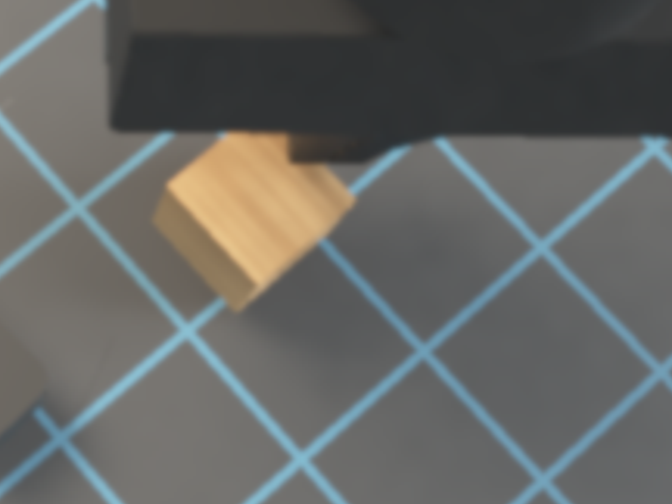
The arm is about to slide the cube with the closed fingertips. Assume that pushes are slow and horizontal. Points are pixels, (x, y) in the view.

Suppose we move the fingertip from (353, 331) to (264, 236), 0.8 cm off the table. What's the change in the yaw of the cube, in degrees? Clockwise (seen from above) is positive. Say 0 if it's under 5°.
0
